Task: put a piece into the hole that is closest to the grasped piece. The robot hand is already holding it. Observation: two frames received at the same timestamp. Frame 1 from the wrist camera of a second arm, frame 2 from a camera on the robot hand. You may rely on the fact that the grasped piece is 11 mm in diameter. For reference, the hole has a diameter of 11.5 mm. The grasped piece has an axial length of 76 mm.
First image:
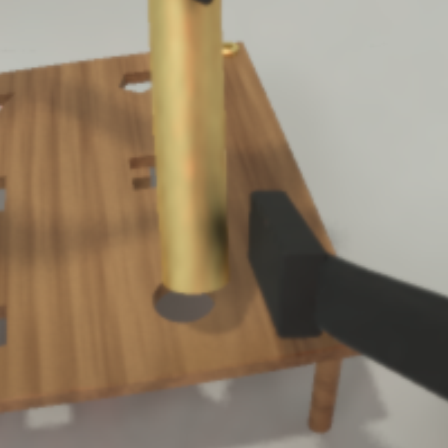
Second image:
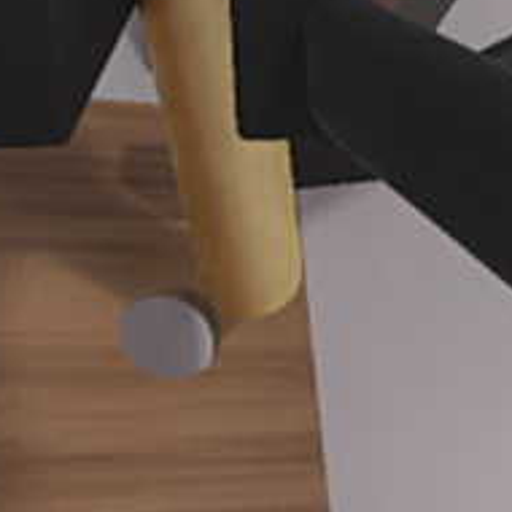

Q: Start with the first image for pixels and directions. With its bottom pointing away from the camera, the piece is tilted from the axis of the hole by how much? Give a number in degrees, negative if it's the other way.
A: -22.2
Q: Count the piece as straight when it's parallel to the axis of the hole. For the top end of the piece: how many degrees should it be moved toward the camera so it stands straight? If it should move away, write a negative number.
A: +22.2°
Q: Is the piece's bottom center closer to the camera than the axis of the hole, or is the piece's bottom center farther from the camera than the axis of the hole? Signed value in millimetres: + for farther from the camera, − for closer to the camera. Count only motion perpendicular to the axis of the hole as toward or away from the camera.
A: -5.8
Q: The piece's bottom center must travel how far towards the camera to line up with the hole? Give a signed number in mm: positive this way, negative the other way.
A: -5.8
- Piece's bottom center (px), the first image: (196, 279)
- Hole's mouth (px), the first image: (183, 298)
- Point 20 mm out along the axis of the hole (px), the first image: (177, 214)
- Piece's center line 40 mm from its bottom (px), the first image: (185, 32)
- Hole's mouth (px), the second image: (171, 329)
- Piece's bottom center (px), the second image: (251, 272)
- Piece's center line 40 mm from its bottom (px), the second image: (212, 50)
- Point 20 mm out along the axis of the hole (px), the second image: (223, 243)
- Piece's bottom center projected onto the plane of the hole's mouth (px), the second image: (223, 316)
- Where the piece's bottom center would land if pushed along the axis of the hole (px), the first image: (198, 322)
